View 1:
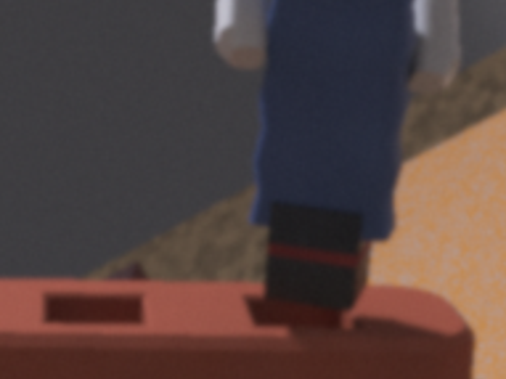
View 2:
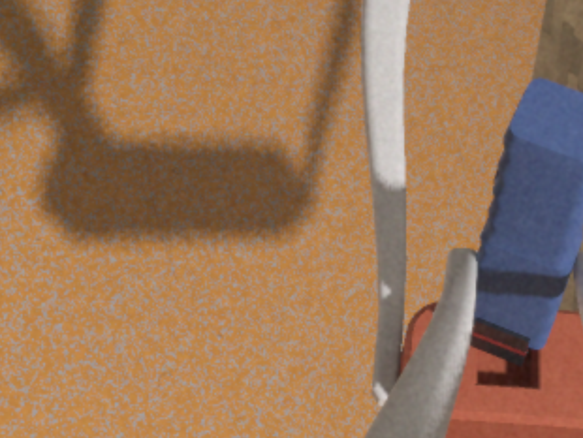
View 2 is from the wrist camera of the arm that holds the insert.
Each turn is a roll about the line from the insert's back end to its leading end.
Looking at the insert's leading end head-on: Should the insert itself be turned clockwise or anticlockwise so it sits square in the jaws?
Clockwise
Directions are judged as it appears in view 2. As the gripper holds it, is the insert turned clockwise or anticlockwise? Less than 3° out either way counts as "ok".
Clockwise
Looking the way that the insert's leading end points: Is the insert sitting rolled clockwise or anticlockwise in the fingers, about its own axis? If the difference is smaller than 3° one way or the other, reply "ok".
Clockwise
